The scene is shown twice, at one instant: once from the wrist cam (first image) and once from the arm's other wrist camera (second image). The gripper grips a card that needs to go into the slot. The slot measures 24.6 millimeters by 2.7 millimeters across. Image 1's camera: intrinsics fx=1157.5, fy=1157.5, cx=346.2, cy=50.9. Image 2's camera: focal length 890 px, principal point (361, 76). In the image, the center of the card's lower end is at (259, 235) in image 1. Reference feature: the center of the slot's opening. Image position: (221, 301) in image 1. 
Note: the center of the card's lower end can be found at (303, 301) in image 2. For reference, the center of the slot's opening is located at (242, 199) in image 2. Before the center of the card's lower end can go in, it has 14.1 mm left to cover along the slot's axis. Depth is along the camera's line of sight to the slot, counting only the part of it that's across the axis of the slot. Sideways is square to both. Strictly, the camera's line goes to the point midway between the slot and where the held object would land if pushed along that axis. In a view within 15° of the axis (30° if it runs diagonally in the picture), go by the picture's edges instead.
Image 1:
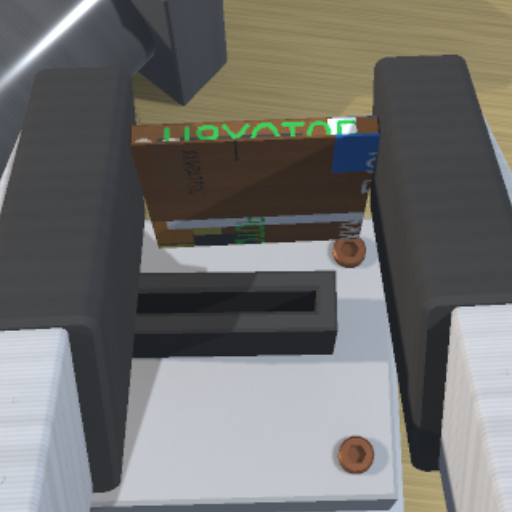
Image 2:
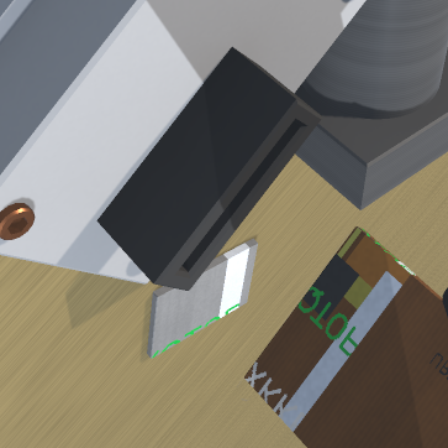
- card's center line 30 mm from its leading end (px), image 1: (256, 137)
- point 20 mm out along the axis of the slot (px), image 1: (214, 254)
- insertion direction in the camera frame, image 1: [-0.06, 0.46, 0.89]
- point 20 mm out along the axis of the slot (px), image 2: (345, 297)
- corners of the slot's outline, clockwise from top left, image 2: (294, 122), (303, 128), (190, 274), (179, 272)
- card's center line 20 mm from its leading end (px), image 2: (415, 413)
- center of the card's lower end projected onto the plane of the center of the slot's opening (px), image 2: (234, 234)
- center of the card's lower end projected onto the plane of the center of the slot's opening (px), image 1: (260, 270)
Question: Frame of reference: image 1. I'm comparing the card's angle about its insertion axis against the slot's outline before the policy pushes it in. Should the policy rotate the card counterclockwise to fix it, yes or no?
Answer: No.
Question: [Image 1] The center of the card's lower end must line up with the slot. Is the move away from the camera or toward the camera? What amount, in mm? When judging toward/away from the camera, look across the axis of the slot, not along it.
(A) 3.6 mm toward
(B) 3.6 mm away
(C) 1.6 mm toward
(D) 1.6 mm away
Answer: A
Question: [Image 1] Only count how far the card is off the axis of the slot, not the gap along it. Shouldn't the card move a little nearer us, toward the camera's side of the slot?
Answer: Yes
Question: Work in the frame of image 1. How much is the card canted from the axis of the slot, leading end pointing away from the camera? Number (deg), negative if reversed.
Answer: 0
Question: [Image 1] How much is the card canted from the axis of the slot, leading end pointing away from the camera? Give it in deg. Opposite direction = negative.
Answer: 0
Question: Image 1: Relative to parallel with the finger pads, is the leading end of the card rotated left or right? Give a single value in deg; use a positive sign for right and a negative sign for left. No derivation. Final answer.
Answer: 0
